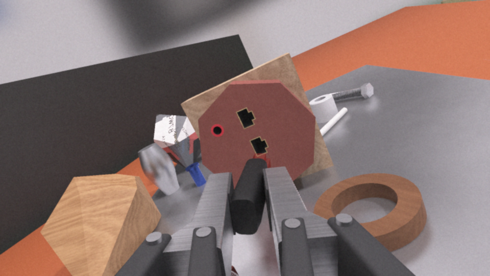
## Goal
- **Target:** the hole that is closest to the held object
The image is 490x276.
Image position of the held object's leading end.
[261, 162]
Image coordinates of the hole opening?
[258, 146]
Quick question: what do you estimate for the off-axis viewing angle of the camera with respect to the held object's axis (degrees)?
25°
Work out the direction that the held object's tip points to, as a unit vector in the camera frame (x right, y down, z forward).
[0.18, -0.32, 0.93]
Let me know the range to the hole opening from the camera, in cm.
18.4 cm
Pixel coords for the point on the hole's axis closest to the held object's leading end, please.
[257, 163]
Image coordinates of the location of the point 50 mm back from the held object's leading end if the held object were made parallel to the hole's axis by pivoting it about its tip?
[258, 211]
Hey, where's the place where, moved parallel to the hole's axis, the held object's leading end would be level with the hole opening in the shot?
[261, 145]
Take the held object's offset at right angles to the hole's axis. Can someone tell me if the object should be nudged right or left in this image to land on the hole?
It should be nudged left.
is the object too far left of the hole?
no
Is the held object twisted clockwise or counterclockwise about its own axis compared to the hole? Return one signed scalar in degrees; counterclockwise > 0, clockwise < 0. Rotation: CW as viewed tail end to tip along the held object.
-18
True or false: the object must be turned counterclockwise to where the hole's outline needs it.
True
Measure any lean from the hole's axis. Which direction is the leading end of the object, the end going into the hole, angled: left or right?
right
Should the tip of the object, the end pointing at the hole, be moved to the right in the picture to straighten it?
No
